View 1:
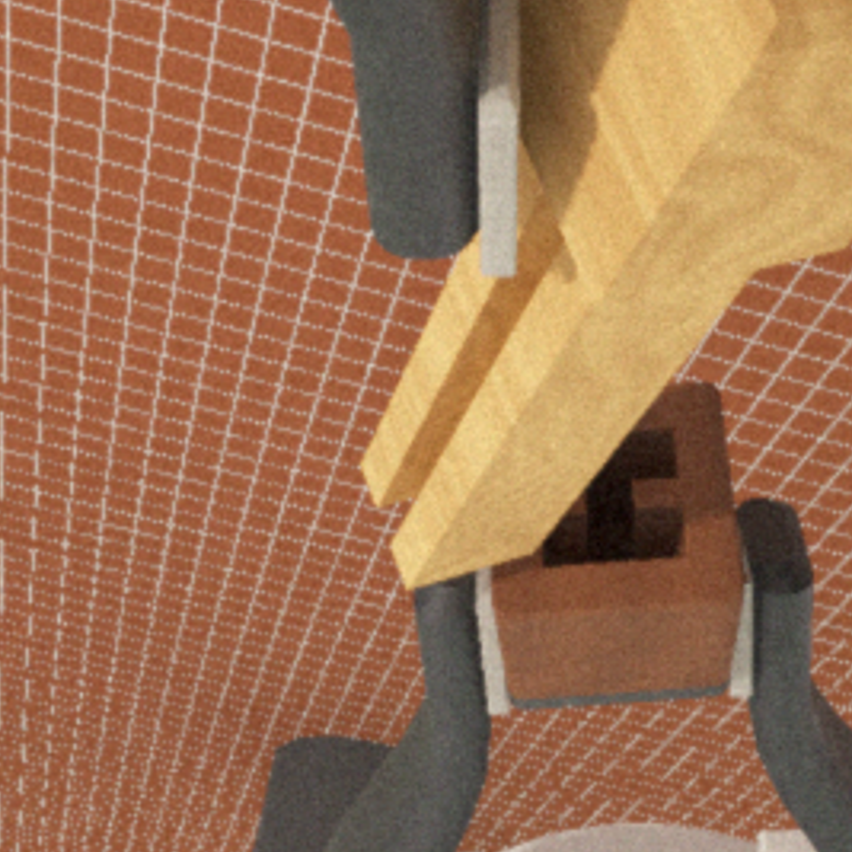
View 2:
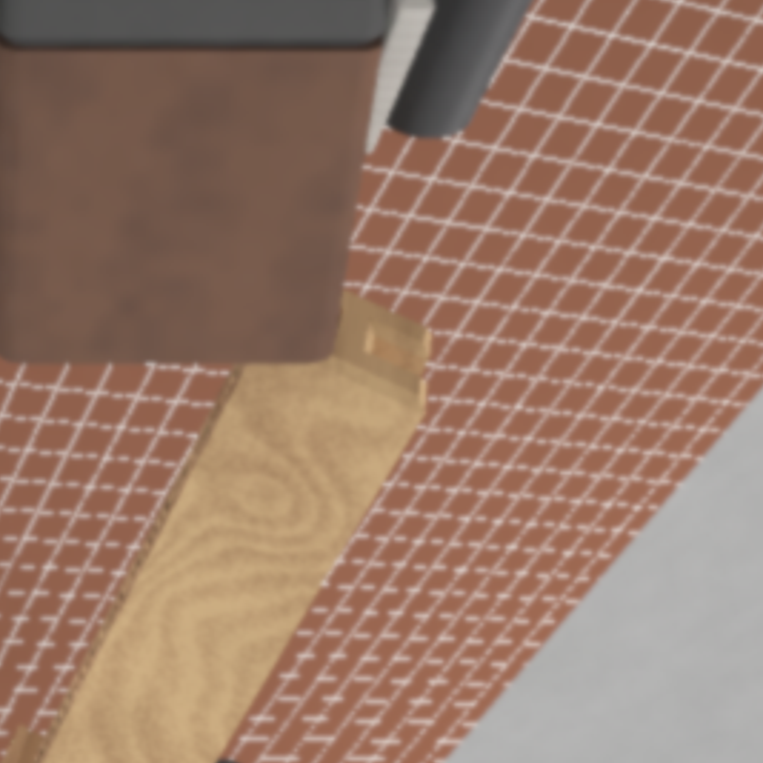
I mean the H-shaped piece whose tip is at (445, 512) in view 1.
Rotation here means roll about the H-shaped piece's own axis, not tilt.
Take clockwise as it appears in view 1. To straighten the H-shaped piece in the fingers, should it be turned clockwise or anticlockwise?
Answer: clockwise
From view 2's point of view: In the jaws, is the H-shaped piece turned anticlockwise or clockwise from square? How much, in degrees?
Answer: clockwise, 22°
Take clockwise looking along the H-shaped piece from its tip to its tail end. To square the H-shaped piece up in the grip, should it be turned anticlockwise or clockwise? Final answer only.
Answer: anticlockwise
